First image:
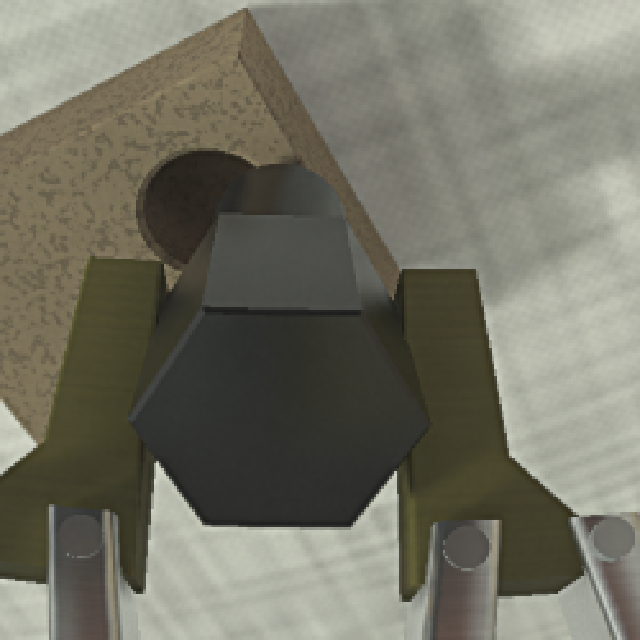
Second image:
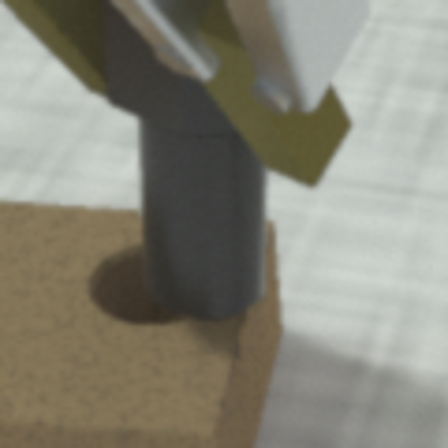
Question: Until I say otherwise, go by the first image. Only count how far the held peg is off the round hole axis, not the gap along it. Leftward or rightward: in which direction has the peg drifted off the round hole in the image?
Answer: Rightward

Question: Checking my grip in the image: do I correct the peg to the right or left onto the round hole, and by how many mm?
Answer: Left, 11 mm

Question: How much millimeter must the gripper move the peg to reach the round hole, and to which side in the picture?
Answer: 11 mm to the left

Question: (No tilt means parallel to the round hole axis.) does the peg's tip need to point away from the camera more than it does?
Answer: no
